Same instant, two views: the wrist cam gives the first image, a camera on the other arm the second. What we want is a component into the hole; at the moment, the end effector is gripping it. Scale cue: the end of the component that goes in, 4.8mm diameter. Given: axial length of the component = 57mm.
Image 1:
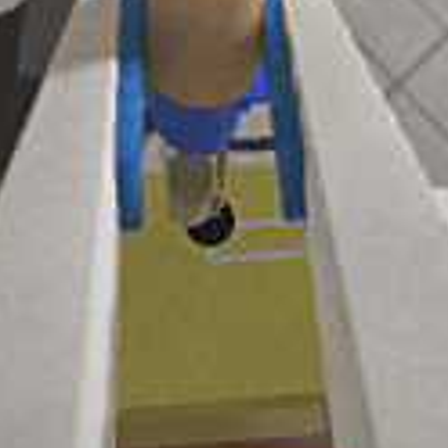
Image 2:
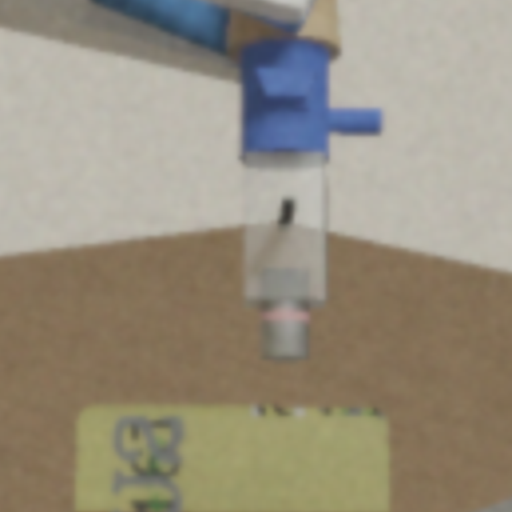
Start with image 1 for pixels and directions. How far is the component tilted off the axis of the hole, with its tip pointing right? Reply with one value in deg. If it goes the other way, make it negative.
-4

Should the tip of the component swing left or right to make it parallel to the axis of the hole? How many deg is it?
right, 4°

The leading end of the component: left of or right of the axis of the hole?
left
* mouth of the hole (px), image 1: x=208, y=220
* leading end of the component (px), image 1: x=188, y=205
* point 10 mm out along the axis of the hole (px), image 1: x=206, y=177
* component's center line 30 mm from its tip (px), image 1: x=201, y=53
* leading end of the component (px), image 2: x=284, y=358
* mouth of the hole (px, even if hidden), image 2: x=300, y=427
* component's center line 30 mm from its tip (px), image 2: x=284, y=56
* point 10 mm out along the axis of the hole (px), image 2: x=299, y=320
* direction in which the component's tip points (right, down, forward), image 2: [-0.01, 0.97, -0.24]
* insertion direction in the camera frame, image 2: [-0.01, 0.95, -0.31]
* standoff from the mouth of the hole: 7 mm
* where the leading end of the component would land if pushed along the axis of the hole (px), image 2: x=285, y=430
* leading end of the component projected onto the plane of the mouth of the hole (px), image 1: x=190, y=234

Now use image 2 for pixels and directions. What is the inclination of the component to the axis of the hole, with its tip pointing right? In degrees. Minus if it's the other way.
0
